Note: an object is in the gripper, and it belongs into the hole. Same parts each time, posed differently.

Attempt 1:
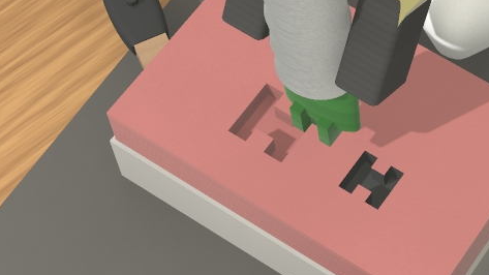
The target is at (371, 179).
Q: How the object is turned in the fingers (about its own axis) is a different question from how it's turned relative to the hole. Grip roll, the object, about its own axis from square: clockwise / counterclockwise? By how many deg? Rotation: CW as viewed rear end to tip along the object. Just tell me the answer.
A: 0°
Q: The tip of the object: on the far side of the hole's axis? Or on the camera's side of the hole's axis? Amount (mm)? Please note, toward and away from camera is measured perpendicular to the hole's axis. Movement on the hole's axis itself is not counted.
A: Far side, 9.8 mm
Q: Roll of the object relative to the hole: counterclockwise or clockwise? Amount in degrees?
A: 0°
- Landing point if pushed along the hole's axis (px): (327, 144)

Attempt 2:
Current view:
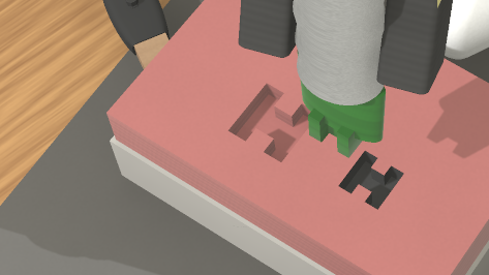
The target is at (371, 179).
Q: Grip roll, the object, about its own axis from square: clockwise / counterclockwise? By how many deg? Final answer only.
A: Clockwise, 16°
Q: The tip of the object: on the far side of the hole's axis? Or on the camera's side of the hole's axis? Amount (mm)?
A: Camera's side, 1.2 mm
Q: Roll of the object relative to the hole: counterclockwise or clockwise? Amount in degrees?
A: 0°
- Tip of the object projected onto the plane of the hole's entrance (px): (347, 186)

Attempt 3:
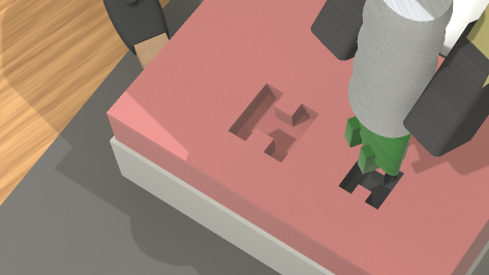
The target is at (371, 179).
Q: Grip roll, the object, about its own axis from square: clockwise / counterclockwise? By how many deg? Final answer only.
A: Clockwise, 18°
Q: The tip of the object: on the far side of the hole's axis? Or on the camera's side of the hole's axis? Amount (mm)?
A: Far side, 1.5 mm
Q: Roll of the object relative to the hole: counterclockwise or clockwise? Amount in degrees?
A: Clockwise, 32°
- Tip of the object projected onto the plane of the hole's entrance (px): (375, 173)

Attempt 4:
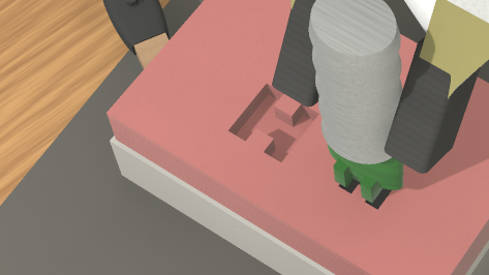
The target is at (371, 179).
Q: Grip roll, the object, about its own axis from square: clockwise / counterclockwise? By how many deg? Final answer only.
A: 0°
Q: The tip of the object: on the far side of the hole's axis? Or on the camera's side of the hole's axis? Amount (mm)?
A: Far side, 0.9 mm
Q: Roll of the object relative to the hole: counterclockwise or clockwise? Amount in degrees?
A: 0°
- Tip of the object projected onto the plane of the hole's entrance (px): (366, 176)
